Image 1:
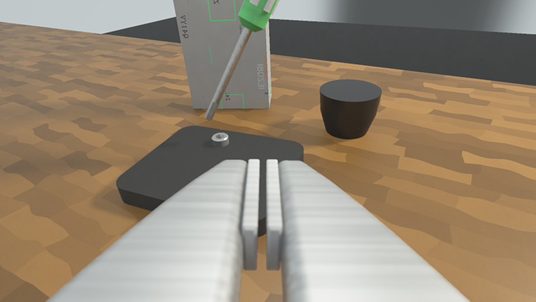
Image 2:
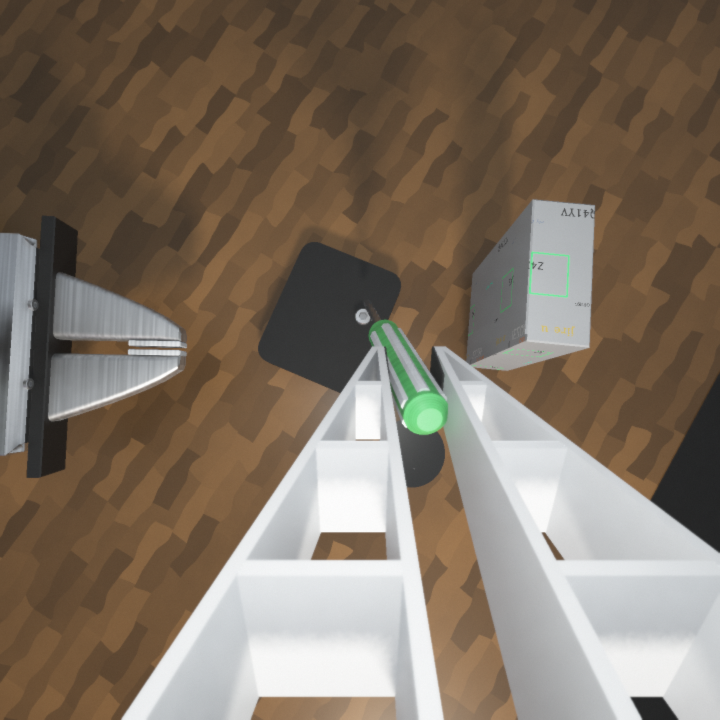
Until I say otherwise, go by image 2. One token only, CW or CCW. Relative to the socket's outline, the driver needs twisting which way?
CW

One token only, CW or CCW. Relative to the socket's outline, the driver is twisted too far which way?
CCW

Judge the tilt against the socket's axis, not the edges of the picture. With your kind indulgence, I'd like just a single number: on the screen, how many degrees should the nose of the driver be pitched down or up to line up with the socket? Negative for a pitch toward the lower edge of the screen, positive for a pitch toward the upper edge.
-30°

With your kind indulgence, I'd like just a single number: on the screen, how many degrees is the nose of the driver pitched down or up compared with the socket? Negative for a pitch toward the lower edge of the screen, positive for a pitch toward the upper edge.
+30°

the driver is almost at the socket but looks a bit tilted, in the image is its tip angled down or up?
its tip is angled up.

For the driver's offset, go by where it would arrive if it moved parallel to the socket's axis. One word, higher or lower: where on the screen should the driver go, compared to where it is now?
lower

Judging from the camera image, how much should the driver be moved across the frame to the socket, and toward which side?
2.0 mm toward the left

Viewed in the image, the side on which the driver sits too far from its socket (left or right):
Right

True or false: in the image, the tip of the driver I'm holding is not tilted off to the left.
False

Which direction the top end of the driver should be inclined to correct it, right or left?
It should be inclined to the left.
